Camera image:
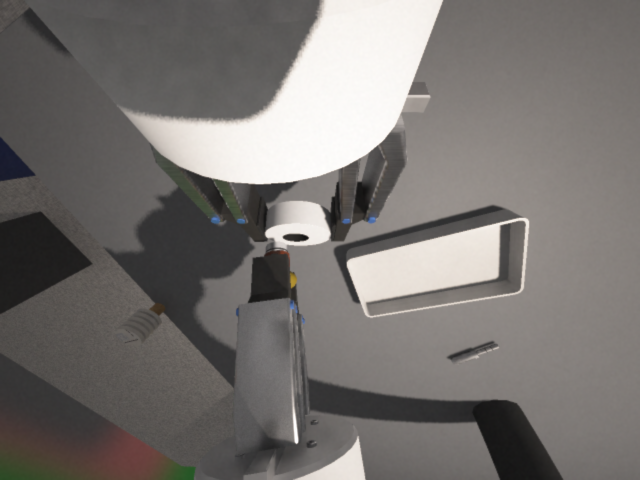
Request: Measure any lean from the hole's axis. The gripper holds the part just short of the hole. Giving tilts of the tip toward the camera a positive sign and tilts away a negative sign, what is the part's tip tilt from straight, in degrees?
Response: -11.1°
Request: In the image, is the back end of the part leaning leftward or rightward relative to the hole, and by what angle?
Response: Rightward, 5.2°
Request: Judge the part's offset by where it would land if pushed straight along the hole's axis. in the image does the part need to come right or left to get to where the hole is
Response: right
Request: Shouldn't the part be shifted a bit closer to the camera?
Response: Yes
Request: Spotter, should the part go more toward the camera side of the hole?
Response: Yes
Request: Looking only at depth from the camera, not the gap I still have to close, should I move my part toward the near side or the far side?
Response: Toward the near side.
